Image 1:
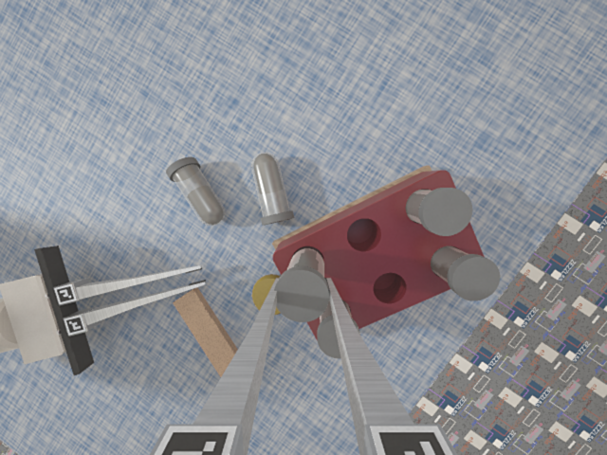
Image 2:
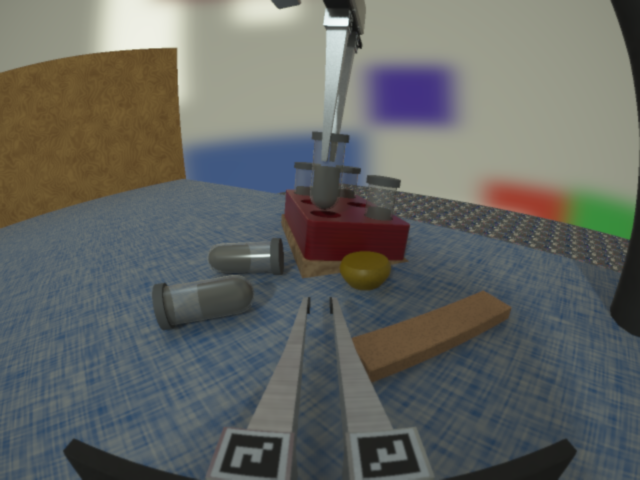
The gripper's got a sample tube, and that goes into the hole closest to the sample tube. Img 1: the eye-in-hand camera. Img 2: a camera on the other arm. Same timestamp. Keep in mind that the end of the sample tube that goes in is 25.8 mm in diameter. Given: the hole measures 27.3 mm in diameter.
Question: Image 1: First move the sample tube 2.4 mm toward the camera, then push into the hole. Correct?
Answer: Not yet. That move goes the wrong way. Tilt the sample tube's back end 3 degrees right, pivoting on its tip. Move the sample tube 2.4 mm away from the camera. Then guide it straight in.
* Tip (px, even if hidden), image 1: (308, 260)
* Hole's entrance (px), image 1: (307, 262)
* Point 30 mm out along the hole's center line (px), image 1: (307, 275)
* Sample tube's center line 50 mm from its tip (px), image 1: (303, 285)
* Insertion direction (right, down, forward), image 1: [0.04, -0.18, 0.98]
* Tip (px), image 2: (323, 209)
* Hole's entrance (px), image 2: (325, 213)
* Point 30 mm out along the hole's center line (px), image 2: (329, 179)
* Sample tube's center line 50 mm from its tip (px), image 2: (329, 151)
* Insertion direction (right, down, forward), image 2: [-0.10, 0.95, 0.31]
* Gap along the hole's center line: 3.9 mm
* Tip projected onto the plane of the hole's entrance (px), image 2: (323, 213)
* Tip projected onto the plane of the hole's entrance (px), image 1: (308, 259)
